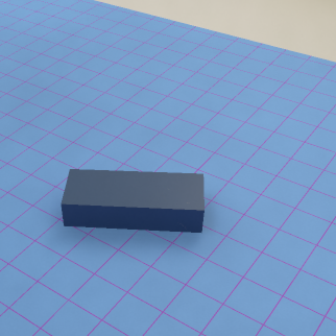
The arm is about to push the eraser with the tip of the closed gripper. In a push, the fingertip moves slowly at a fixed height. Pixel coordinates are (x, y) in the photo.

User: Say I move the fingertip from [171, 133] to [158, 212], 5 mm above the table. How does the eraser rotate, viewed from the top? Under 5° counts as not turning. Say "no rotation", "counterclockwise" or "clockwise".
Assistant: clockwise

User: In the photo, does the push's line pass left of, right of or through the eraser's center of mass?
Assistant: Right of it

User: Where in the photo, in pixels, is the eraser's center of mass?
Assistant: [133, 199]
